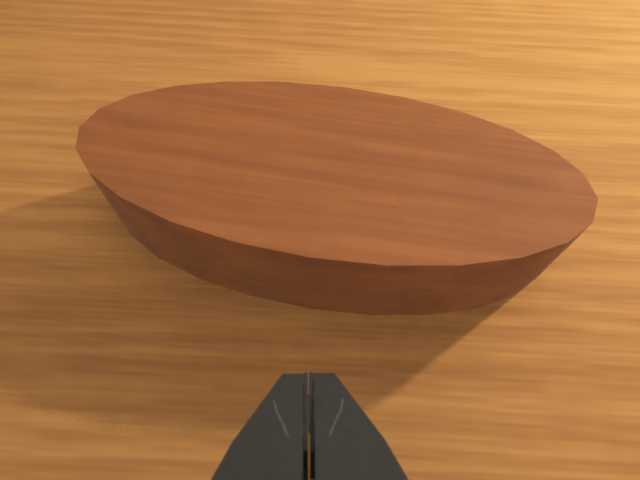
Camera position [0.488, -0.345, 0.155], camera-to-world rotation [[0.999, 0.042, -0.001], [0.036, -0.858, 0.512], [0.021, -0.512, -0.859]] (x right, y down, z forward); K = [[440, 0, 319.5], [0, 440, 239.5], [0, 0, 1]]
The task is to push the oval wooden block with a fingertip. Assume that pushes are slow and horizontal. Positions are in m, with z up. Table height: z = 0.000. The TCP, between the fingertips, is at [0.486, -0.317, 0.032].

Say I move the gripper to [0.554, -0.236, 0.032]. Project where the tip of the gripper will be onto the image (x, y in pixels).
[506, 164]

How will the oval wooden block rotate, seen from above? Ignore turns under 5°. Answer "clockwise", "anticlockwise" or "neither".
anticlockwise
